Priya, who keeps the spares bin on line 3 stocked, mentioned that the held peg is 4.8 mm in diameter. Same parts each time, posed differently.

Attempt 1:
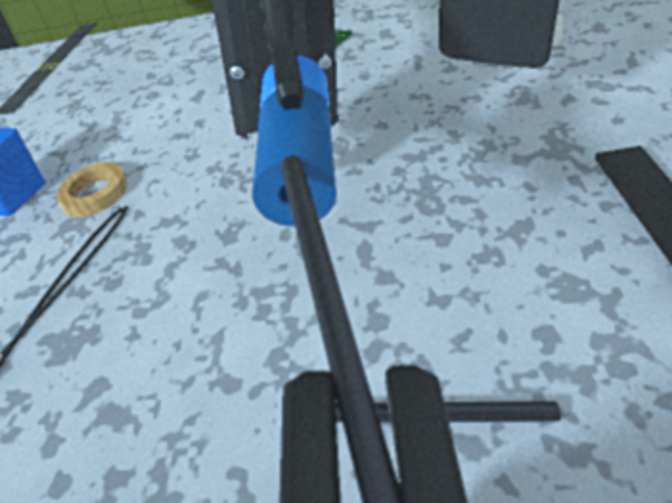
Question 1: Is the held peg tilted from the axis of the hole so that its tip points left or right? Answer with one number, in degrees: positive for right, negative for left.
-9.7
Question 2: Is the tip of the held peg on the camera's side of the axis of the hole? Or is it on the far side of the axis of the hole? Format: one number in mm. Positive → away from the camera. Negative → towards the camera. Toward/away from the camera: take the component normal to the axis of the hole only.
-8.9
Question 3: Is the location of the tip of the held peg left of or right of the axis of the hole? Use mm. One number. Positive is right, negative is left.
-0.7
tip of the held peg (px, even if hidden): [291, 163]
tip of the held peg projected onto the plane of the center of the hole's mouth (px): [291, 162]

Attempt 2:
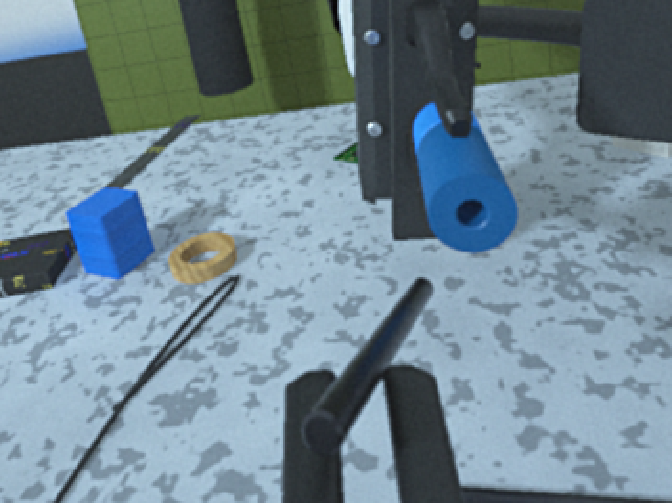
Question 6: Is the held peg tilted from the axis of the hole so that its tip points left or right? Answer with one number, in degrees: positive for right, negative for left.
8.9
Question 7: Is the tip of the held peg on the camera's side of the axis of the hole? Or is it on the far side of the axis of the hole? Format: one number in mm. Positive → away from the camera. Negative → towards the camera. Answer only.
14.3
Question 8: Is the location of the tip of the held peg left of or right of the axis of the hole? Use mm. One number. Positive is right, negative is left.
-13.5
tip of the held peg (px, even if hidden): [422, 288]
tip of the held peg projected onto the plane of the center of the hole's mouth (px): [421, 281]

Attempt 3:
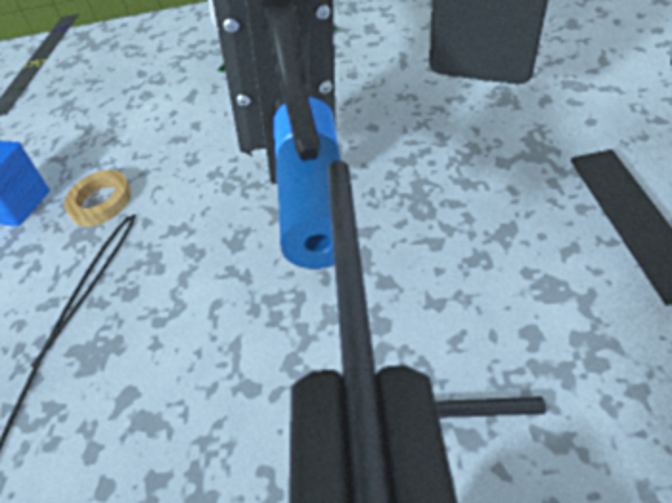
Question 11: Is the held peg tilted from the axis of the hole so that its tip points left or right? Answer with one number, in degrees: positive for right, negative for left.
2.6
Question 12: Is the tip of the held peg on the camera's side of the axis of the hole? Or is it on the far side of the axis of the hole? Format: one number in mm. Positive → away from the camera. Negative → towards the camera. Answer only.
-27.4
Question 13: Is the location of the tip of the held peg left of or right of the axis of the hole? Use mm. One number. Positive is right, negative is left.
7.0
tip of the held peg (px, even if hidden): [338, 168]
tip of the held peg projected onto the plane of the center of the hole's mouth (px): [336, 156]

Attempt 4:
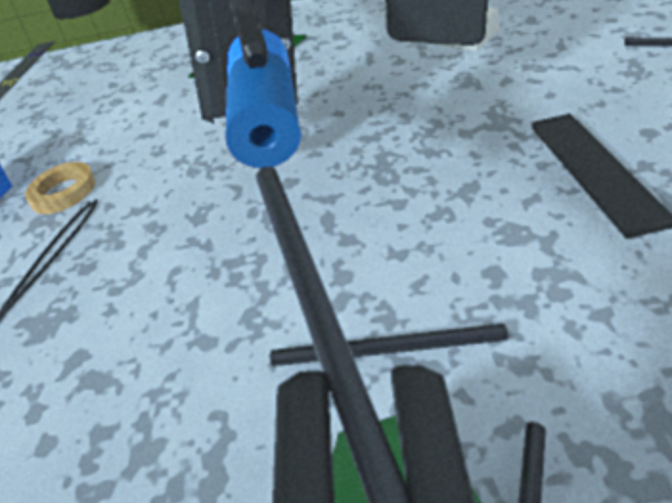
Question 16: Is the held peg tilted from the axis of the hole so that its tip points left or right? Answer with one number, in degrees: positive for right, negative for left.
-10.1
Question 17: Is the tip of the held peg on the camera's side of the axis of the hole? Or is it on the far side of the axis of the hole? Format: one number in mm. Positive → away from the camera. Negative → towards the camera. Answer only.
-3.7
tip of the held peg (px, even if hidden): [266, 174]
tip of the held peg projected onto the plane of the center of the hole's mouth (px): [262, 124]

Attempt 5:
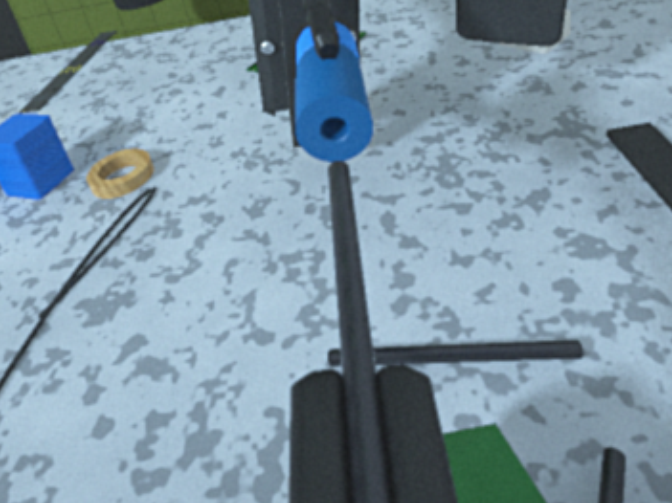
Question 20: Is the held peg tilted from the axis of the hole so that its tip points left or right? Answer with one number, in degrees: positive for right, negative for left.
0.0
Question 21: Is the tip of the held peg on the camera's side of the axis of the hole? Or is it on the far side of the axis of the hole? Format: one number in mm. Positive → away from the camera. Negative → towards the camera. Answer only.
0.0
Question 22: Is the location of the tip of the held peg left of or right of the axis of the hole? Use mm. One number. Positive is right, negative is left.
0.0
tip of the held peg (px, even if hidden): [338, 168]
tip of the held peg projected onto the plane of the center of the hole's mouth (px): [334, 129]

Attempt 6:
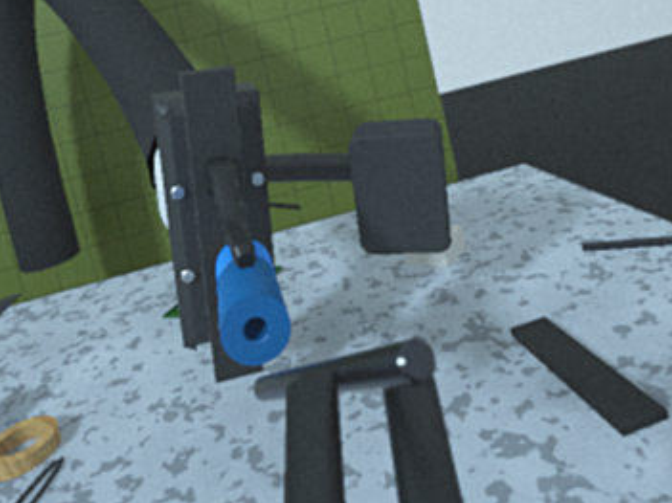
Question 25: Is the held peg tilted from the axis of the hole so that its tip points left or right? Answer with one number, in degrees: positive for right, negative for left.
-15.0
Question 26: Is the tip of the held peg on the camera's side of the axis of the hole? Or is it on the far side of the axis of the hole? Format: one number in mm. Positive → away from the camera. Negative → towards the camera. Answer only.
-1.9
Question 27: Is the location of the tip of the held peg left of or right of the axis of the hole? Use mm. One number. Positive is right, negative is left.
-0.6
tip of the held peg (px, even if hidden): [263, 388]
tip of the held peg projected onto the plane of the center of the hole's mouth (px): [252, 324]

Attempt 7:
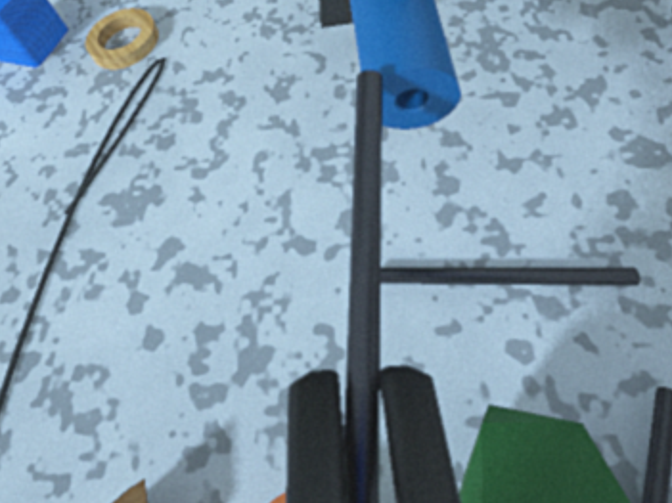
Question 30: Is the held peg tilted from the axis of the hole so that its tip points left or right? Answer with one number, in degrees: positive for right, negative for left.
8.7
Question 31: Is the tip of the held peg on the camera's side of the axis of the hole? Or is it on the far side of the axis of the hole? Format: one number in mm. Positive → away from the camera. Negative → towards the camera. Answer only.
-10.3
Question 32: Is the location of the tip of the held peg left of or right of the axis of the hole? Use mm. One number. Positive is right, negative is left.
-7.1
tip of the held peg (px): [369, 75]
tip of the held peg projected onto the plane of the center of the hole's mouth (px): [369, 73]

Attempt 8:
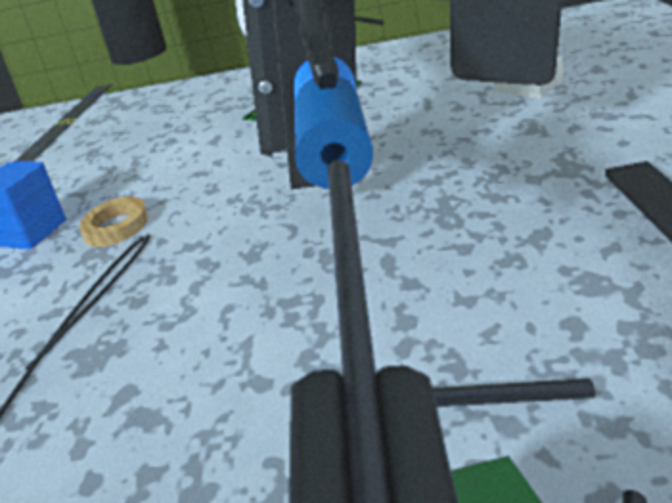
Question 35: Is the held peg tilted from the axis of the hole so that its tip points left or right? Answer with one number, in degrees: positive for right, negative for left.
1.6
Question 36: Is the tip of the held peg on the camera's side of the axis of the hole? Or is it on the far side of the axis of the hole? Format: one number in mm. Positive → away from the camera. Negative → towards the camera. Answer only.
-4.0
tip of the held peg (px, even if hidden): [338, 168]
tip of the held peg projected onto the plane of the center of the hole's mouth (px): [334, 140]
